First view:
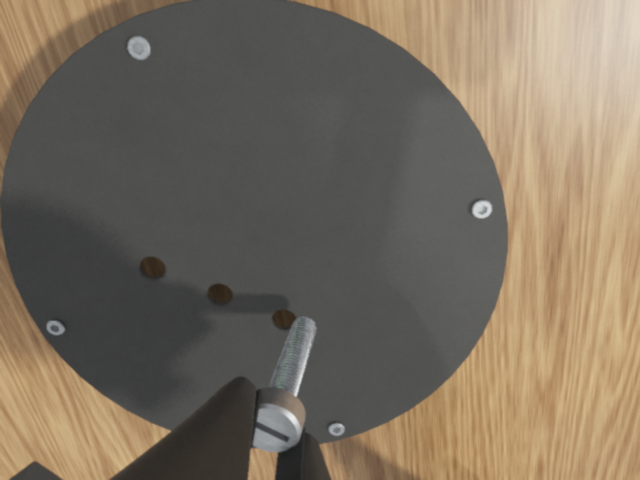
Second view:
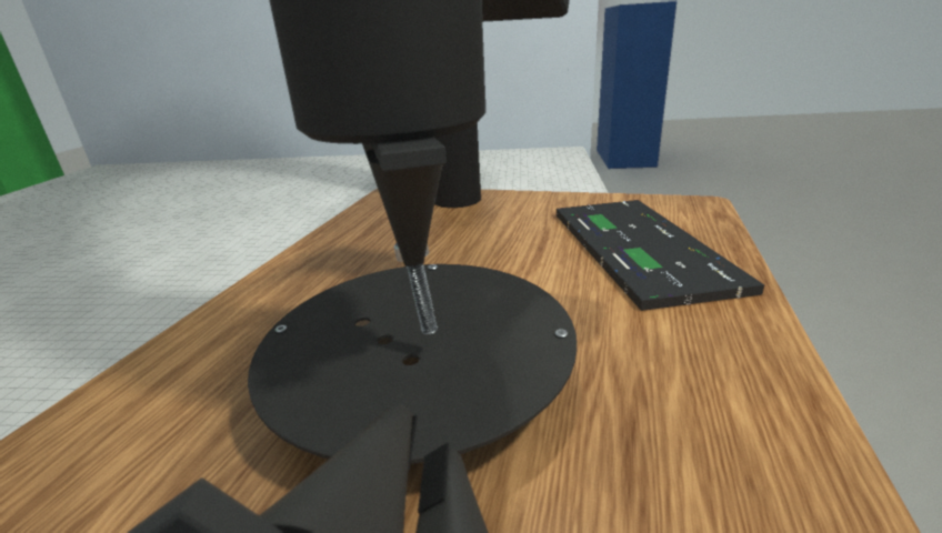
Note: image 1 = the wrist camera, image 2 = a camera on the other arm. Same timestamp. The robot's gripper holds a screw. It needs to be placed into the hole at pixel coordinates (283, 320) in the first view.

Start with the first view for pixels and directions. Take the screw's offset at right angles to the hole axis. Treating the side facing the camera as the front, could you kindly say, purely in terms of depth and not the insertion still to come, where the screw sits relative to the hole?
In front of it
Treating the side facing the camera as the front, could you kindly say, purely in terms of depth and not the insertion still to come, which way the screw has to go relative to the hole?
Toward the back
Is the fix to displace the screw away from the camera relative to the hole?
Yes
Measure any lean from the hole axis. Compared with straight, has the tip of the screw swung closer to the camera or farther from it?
farther
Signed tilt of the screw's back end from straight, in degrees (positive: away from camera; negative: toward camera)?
-2°
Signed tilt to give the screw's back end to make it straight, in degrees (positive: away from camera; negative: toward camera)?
+2°
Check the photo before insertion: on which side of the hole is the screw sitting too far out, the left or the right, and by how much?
The right, 7 mm
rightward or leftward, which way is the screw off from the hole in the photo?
rightward
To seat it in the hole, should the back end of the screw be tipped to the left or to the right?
right
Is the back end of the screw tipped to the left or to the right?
left
